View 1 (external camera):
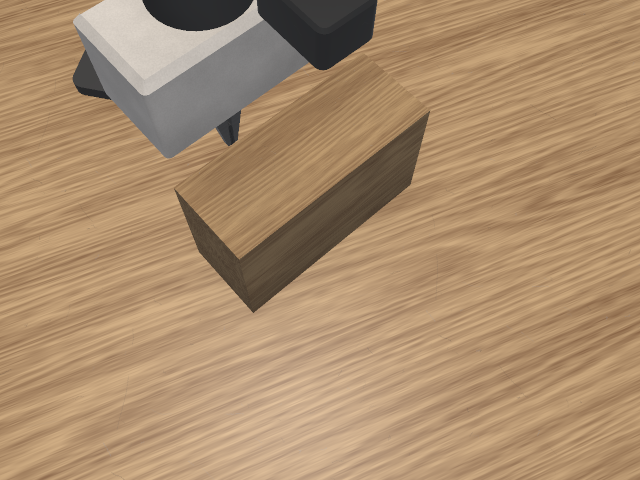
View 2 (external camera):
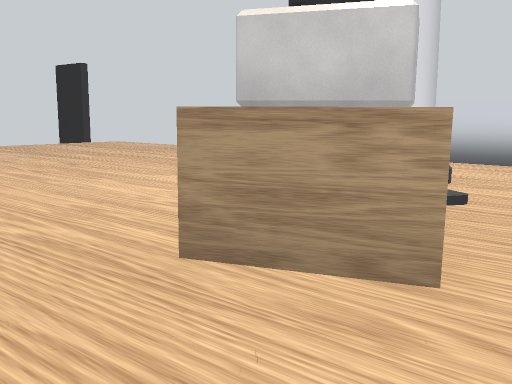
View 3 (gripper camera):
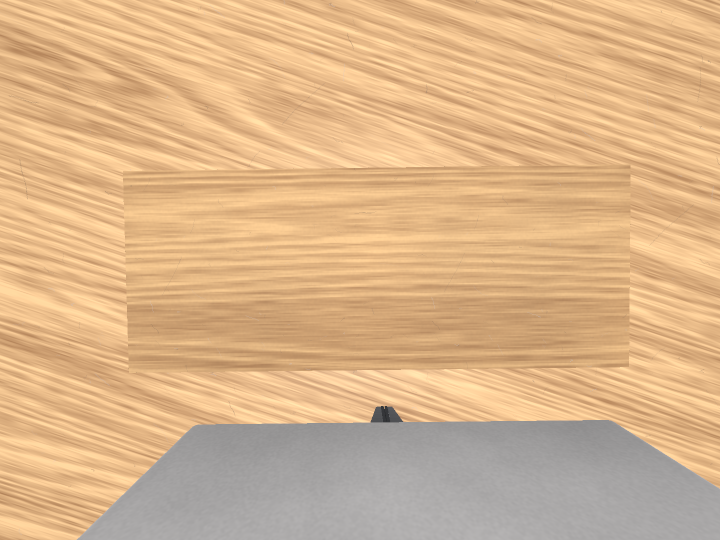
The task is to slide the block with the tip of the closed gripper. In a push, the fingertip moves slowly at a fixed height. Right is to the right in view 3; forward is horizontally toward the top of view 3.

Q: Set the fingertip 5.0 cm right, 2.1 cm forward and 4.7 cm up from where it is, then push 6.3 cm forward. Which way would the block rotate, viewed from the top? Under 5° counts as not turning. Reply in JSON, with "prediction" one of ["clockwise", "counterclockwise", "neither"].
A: {"prediction": "counterclockwise"}
